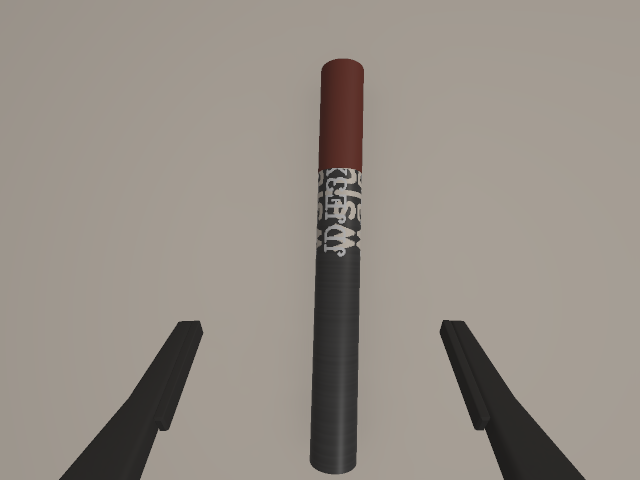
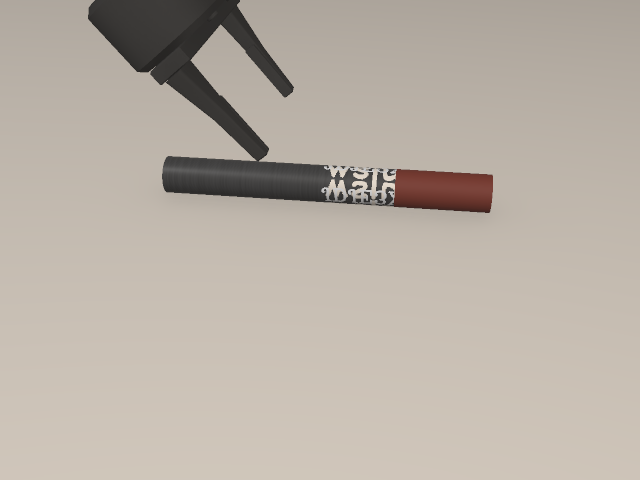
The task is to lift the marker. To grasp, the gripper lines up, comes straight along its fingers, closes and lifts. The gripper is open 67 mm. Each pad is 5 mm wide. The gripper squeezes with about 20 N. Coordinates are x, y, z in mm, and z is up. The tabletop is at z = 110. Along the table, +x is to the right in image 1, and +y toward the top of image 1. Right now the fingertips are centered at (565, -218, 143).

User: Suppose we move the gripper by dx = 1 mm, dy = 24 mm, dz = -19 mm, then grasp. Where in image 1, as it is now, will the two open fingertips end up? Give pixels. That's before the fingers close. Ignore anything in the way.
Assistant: (225, 244) and (421, 244)

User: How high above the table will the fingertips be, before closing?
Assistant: 15 mm

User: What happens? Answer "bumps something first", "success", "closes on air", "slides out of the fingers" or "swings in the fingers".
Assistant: slides out of the fingers
